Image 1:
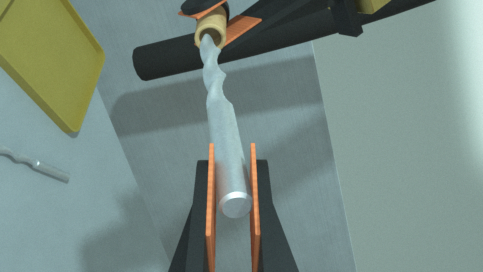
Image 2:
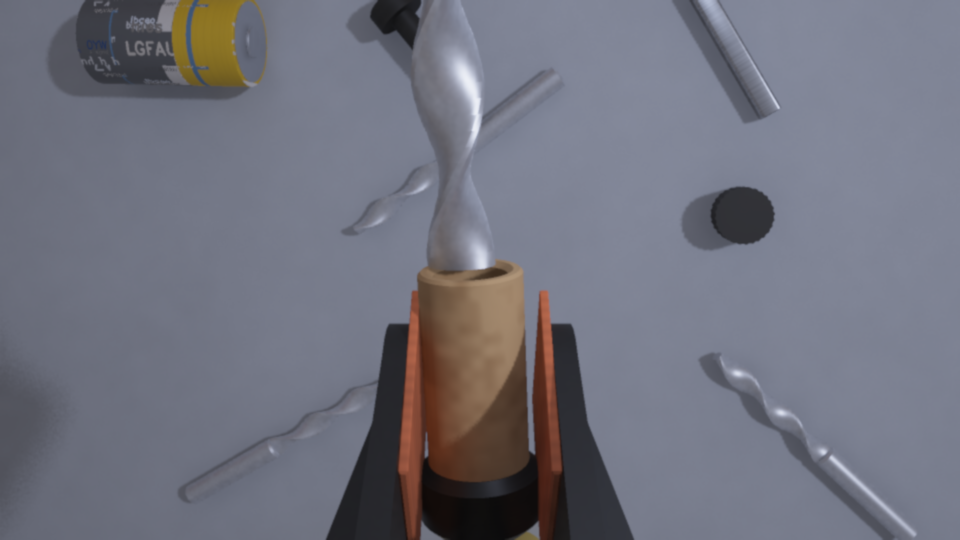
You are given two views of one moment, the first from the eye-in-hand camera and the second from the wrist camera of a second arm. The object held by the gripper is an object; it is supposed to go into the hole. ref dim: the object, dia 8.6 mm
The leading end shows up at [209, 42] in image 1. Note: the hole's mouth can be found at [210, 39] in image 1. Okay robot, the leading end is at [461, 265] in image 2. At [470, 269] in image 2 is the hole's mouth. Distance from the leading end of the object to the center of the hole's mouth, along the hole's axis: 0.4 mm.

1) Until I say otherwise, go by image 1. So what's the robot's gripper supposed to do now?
Swing the object's tail end 6° left and 2° away from the camera, pivoting on its leading end. Move the object 1.5 mm toward the camera. Then slide it straight in.
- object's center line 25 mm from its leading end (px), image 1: [213, 69]
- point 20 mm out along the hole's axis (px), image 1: [208, 61]
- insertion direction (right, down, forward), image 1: [-0.02, -0.60, 0.80]
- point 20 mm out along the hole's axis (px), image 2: [462, 107]
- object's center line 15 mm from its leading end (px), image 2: [452, 147]
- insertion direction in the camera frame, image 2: [0.04, 0.97, 0.24]
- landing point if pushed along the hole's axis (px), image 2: [461, 267]
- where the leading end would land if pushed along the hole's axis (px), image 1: [209, 42]
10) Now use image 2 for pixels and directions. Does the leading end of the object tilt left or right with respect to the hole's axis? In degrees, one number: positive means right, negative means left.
+1
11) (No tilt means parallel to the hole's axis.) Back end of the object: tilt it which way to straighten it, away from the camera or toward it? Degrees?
Away from the camera, 6°
